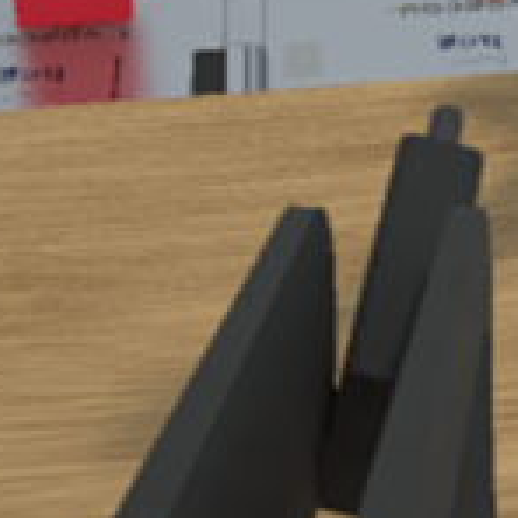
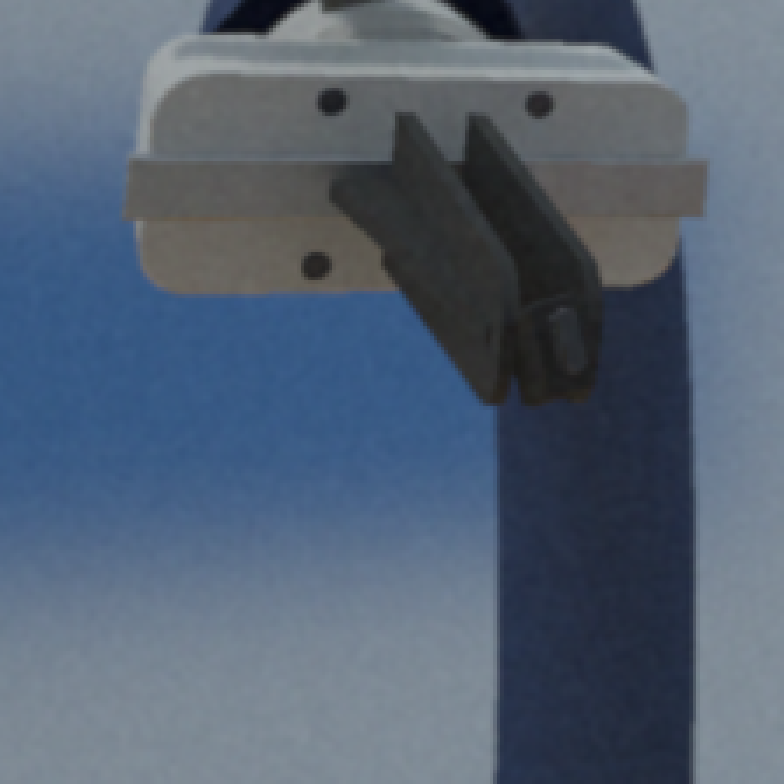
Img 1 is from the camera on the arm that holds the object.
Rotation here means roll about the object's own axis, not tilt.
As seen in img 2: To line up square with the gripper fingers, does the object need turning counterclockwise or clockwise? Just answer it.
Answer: clockwise
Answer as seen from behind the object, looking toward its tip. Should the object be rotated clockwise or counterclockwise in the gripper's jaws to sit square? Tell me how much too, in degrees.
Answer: counterclockwise, 15°
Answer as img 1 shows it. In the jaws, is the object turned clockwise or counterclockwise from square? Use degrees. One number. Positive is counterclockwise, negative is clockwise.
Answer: -15
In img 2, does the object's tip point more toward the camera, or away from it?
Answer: toward
